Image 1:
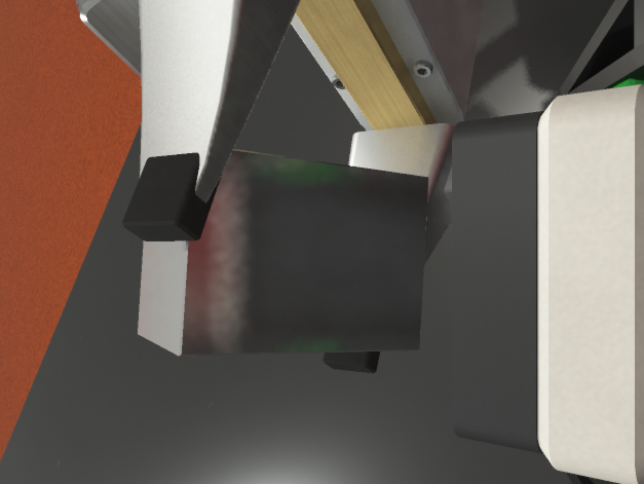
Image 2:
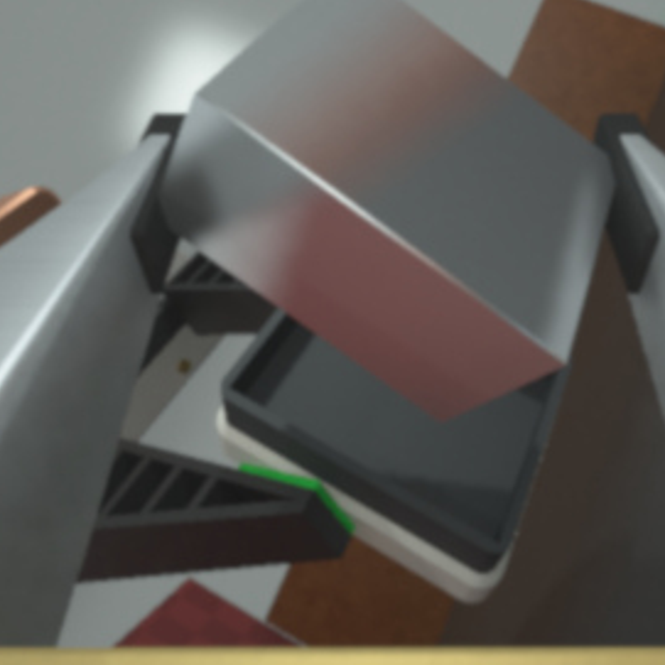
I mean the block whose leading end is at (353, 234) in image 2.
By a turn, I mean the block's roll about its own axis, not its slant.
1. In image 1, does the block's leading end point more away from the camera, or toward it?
toward
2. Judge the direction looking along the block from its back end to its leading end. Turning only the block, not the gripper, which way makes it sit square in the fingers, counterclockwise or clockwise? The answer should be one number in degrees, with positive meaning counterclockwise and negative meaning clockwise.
27
